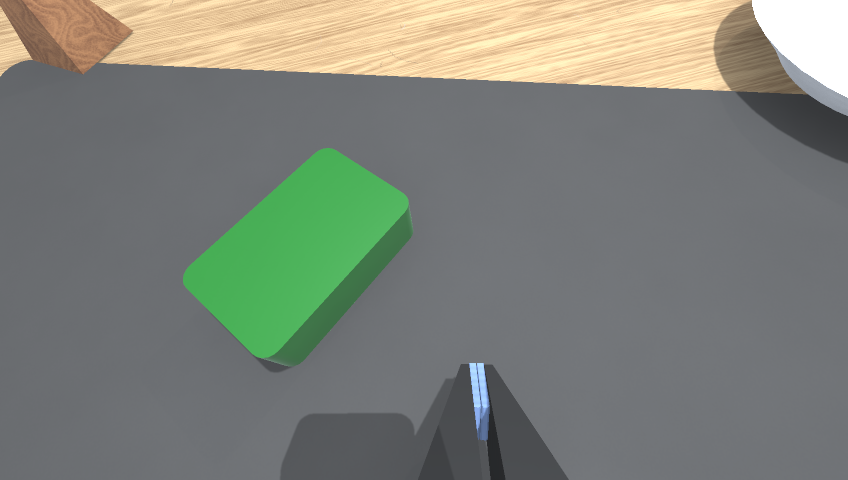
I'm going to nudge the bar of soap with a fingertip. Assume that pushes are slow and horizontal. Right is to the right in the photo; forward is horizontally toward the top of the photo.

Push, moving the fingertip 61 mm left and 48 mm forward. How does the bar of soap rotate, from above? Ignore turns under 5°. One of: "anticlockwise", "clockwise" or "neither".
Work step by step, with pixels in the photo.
The push goes from (475, 378) to (313, 250).
In the photo, it goes mostly left.
The center of mass is at (310, 250). Projected to the push's height, it's at (304, 243).
The push's line passes through the center of mass.
Pushing left, through the center of mass, slides it with almost no turn.
Answer: neither
